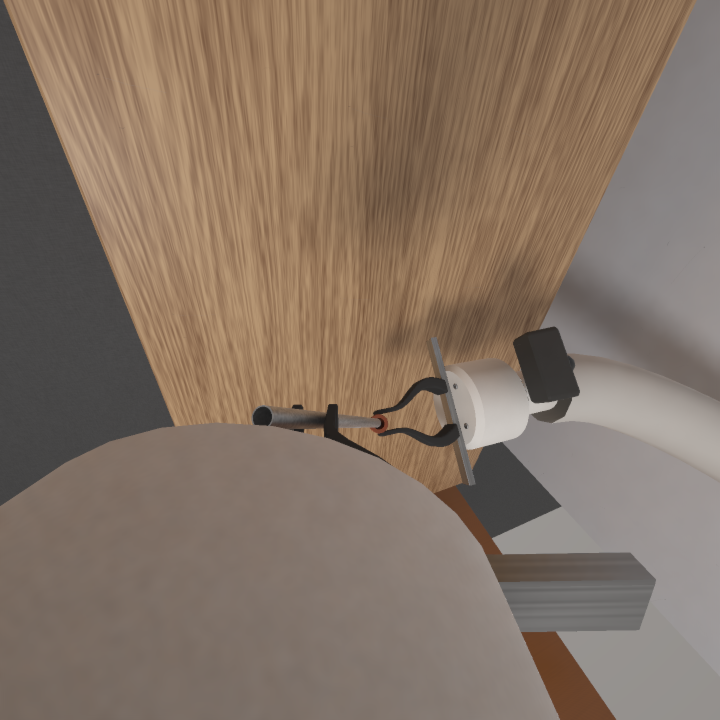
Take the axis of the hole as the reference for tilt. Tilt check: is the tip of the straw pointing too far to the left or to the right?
right
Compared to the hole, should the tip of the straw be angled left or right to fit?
Left.
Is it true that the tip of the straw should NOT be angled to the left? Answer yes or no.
no
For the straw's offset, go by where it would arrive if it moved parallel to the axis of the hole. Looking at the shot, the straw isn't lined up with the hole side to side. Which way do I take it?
Right
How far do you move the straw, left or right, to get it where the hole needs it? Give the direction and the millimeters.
2 mm right
